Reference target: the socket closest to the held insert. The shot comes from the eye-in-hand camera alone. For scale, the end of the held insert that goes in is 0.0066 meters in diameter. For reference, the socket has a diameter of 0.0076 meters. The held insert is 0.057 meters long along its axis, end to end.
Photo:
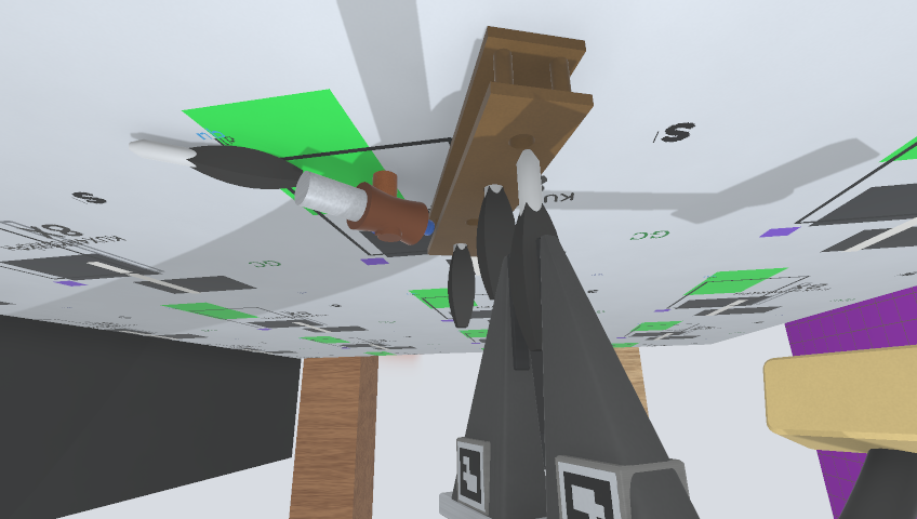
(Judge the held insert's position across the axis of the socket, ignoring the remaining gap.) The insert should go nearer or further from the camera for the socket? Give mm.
Nearer, 2.7 mm.
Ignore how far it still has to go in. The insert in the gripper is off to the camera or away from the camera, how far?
Away from the camera, 2.7 mm.
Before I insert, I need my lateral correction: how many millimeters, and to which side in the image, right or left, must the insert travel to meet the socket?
1.3 mm, left
